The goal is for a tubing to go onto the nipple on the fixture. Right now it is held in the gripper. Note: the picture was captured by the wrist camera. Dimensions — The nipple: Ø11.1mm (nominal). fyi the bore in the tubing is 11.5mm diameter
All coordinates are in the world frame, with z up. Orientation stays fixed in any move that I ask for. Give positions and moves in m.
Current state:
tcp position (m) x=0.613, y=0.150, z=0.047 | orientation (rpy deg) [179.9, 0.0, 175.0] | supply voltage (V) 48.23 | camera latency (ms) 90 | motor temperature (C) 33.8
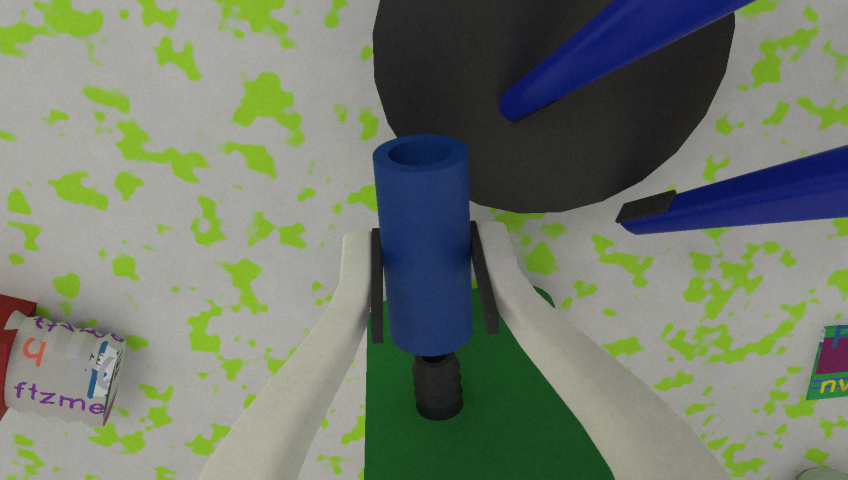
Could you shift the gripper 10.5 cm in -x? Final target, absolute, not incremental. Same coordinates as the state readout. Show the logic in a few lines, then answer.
Now at x=0.613, y=0.150, z=0.047
Move by x=-0.105, y=0.000, z=0.000
x: 0.613 - 0.105 = 0.508
y: 0.150 + 0.000 = 0.150
z: 0.047 + 0.000 = 0.047
Final answer: x=0.508, y=0.150, z=0.047
